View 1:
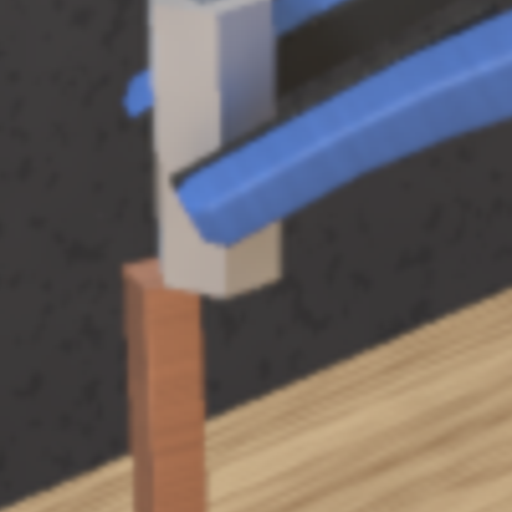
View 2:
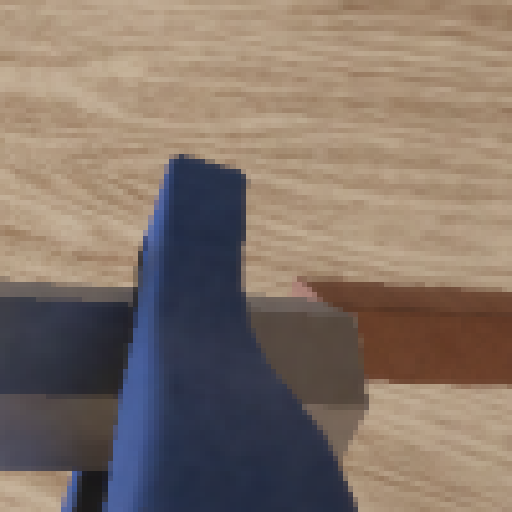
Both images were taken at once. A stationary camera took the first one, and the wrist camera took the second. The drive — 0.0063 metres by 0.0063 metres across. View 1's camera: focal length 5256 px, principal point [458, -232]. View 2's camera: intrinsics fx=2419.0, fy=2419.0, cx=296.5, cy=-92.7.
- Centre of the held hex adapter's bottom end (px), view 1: [219, 269]
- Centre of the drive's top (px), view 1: [161, 272]
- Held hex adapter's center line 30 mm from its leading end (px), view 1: [210, 16]
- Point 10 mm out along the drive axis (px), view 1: [157, 189]
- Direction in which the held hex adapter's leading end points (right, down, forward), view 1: [0.01, 0.93, 0.37]
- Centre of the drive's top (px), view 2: [302, 327]
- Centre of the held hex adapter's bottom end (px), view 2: [326, 386]
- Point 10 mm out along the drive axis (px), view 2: [190, 321]
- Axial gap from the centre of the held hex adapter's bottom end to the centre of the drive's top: 0.1 mm
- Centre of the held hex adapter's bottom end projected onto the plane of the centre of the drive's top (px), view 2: [327, 386]
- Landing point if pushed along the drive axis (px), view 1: [219, 270]
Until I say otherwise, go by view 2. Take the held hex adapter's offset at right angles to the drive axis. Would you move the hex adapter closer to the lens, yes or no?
No
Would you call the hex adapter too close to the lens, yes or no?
Yes
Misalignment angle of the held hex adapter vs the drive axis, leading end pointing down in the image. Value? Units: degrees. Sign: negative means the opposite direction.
0.0
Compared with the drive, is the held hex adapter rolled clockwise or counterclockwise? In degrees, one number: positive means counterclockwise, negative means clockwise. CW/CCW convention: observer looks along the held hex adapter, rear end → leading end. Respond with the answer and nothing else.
11.6
